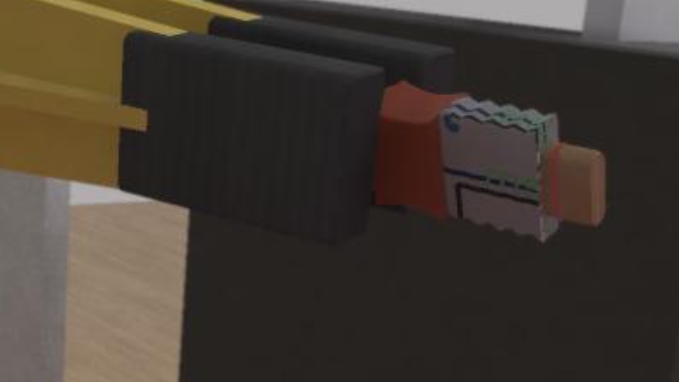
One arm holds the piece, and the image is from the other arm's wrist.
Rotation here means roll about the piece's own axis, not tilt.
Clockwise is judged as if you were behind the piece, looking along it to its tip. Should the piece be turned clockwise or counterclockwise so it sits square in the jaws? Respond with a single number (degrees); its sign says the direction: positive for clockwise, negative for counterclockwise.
-20

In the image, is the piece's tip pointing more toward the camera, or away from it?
Toward

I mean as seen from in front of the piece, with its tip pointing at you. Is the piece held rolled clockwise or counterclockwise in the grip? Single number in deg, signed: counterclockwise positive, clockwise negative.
20
